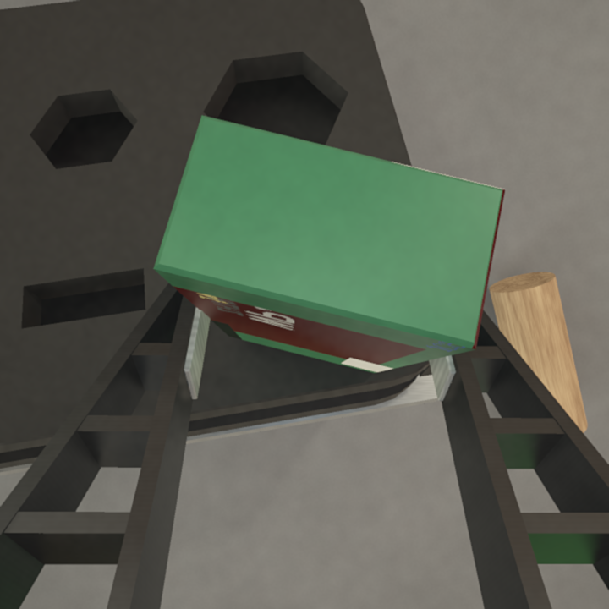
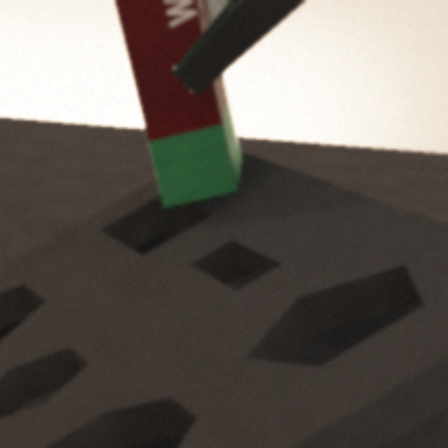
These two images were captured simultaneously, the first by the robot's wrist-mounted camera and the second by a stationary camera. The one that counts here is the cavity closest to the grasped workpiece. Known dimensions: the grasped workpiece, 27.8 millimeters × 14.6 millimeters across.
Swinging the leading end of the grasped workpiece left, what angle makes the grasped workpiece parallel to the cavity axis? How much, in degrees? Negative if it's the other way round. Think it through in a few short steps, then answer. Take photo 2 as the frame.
Leading end at (204, 182)
30 mm back along its center line: (170, 34)
If it were straight, that would be at (142, 46)
The difference has a component of 30.9 px right
At about 5.28 px/mm, that's 30.9 / 5.28 = 5.9 mm
Its rear end leans asin(5.9 / 30) = 11° that way, so its leading end points left
=> -11

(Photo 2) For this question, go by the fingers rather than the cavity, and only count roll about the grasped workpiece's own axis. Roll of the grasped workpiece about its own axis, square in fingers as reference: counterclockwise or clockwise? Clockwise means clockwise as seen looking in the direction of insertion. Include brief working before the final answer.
Across its leading end, its midline runs from (171, 190) to (238, 175)
Square in the fingers, that would run from (171, 192) to (237, 173)
So it's rolled about 14° clockwise
=> clockwise

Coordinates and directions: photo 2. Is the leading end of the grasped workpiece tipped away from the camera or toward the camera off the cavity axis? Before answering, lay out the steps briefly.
If it were straight, the grasped workpiece would be seen about 73° from end-on
It's seen about 76° from end-on
Its rear end leans 76 - 73 = 3° away from the camera, so its leading end points toward the camera
=> toward

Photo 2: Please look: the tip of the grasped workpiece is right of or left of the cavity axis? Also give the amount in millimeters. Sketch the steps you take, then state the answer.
Leading end at (204, 182), cavity at (154, 223)
Gap along the axis ≈ 2.4 mm
Pushed straight in, it lands at (209, 193)
Its miss has a component of 62.4 px right
Scale that way ≈ 5.05 px/mm
Offset = 62.4 / 5.05 = 12.4 mm
=> right, 12.4 mm

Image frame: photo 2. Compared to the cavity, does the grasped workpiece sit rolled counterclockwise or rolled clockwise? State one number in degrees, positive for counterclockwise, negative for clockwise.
-23

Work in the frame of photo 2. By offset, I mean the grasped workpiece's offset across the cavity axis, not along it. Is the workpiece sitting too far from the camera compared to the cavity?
Yes
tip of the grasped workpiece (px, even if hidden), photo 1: (310, 317)
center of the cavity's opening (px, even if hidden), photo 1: (306, 264)
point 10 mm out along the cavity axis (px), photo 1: (306, 239)
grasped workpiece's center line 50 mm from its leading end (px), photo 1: (332, 232)
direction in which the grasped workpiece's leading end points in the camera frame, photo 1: [-0.03, 0.18, 0.98]
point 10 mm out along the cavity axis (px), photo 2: (133, 179)
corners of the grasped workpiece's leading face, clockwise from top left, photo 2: (175, 173), (240, 158), (236, 192), (166, 208)
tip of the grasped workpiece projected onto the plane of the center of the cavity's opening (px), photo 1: (310, 321)

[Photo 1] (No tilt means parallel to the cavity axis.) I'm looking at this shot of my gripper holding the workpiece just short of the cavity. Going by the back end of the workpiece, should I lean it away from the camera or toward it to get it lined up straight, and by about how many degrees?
Away from the camera, 11°

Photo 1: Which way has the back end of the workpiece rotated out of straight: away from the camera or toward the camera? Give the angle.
Toward the camera, 11°

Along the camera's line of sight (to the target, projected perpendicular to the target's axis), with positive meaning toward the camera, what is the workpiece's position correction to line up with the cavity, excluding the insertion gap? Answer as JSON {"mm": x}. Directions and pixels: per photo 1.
{"mm": -12.4}
